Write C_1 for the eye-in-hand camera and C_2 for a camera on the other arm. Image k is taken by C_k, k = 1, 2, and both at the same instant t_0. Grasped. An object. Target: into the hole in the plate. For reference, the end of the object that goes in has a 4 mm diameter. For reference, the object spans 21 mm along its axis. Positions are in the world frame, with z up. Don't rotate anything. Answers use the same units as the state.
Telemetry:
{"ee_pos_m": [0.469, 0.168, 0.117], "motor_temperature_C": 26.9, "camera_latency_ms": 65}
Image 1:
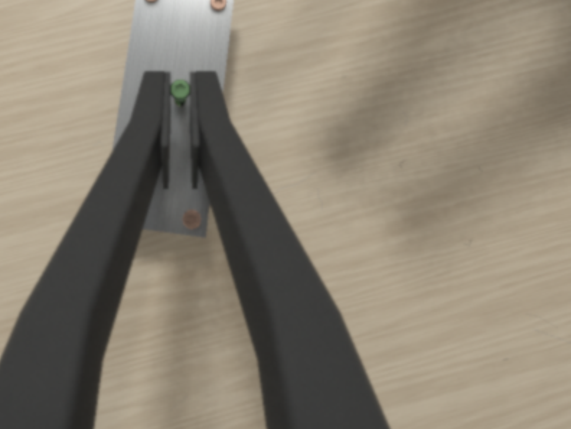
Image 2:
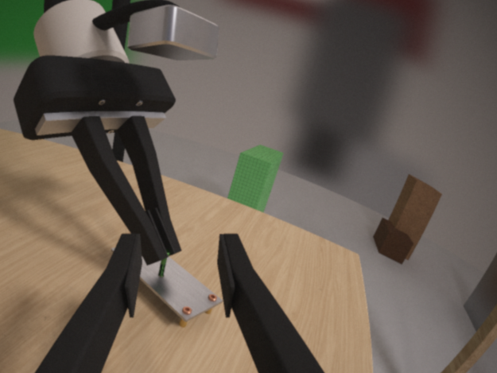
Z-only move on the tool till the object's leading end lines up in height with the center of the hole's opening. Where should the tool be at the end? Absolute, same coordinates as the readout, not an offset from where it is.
[0.469, 0.168, 0.117]
